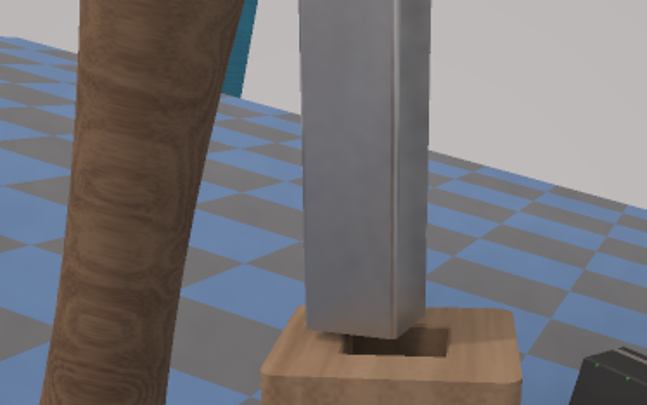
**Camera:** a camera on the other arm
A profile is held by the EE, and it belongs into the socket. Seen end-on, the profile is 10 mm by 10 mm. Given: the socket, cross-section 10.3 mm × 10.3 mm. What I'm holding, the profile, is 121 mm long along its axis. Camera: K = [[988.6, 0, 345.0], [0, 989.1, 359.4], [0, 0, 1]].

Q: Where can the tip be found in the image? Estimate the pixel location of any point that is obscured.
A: (366, 320)
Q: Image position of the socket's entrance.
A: (397, 338)
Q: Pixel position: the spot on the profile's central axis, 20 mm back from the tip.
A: (366, 125)
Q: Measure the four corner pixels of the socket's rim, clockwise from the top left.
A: (352, 322), (448, 325), (446, 356), (341, 353)
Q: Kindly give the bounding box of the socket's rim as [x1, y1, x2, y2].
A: [341, 322, 448, 356]
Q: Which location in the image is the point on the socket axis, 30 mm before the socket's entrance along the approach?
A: (399, 30)
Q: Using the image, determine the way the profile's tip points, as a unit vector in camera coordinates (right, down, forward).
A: [0.01, 0.95, 0.33]
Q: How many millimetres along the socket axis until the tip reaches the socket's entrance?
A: 1.2 mm
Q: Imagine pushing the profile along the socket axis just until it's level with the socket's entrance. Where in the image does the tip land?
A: (366, 331)
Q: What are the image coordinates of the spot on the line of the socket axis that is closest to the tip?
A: (397, 327)
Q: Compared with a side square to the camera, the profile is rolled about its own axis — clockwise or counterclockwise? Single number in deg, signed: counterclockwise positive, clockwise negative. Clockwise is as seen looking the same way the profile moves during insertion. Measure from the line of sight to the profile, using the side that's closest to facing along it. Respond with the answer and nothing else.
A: -21
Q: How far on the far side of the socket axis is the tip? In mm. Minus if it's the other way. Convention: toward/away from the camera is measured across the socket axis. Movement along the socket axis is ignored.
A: +2.5
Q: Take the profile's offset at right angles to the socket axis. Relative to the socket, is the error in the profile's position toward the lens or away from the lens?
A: Away from the lens
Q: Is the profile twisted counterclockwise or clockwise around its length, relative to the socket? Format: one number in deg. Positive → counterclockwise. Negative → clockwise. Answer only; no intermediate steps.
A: -16
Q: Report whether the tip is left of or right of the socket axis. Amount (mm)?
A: Left, 3.1 mm
